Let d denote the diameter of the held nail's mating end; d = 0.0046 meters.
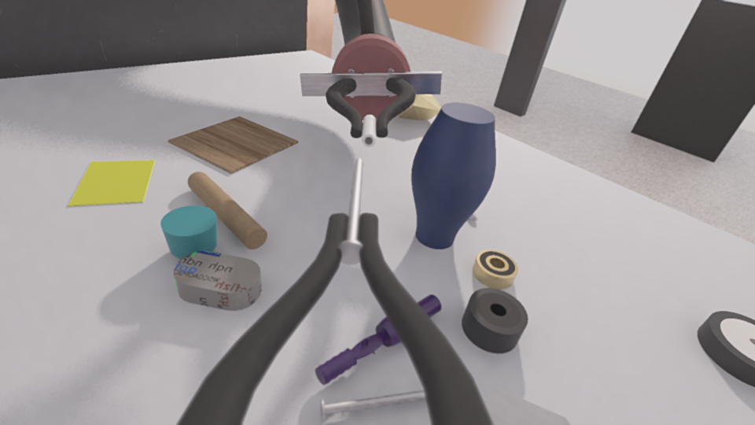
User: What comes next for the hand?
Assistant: Move the held nail 4.6 mm right and 0.9 mm farther from the camera. Then push it straight in.
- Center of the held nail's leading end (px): [359, 158]
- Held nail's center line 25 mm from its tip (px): [357, 180]
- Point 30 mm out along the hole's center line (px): [367, 162]
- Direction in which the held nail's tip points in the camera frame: [0.00, -0.53, 0.85]
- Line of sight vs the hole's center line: 21°
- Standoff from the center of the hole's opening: 27.4 mm
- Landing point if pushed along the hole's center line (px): [360, 138]
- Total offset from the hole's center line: 4.7 mm
